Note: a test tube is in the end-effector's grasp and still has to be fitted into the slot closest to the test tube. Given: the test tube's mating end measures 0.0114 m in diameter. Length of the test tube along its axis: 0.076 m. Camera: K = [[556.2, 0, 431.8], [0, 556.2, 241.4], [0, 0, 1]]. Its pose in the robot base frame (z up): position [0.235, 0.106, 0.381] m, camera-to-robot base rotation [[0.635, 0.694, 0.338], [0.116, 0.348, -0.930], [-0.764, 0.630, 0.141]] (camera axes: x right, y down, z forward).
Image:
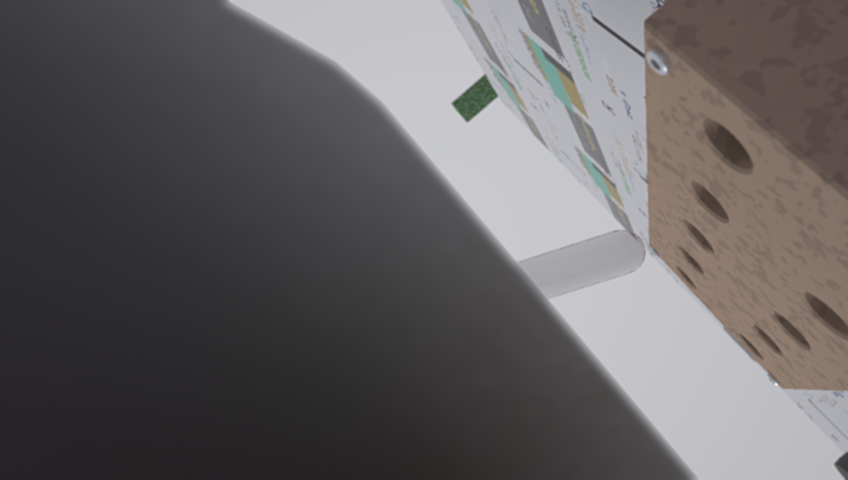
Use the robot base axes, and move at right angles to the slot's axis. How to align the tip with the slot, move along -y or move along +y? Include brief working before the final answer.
Move down in the image ≈ 1.1 mm, along [0.83, 0.55, 0.00]
Move farther from the camera ≈ 0.0 mm, along [0.55, -0.83, 0.00]
y: 1.1 × 0.55 + 0.0 × -0.83 = 0.6 mm
Answer: +y

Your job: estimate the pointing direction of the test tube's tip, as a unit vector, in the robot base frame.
[0.36, 0.08, -0.93]

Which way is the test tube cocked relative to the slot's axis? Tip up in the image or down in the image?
Down

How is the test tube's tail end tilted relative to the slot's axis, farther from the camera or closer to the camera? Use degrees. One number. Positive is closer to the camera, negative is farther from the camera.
+8

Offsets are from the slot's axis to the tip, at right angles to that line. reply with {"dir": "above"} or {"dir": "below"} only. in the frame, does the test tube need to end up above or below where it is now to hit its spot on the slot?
{"dir": "below"}

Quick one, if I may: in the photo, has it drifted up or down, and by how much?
Up, 1.1 mm

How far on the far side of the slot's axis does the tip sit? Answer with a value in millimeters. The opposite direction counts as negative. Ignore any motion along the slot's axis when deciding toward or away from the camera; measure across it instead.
0.0

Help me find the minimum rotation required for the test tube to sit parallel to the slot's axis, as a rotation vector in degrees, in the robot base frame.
[-5, 21, 0]

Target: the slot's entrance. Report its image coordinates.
[707, 201]

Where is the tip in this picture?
[643, 245]

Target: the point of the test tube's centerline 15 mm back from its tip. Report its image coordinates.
[585, 263]

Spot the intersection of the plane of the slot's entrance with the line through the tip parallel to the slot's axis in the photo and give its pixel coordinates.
[704, 198]
